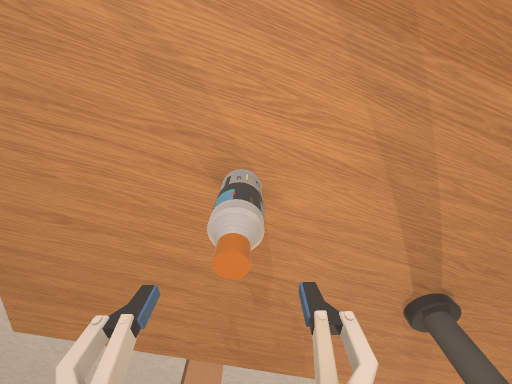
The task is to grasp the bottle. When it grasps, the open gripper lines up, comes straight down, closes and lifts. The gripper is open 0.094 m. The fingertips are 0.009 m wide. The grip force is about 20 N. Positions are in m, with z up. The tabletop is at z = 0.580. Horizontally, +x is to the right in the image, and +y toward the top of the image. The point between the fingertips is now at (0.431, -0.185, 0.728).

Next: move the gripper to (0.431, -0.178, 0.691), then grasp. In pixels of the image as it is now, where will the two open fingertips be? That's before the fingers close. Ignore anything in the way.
(177, 243) and (291, 241)

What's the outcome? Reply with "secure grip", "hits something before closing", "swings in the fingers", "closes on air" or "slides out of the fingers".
secure grip
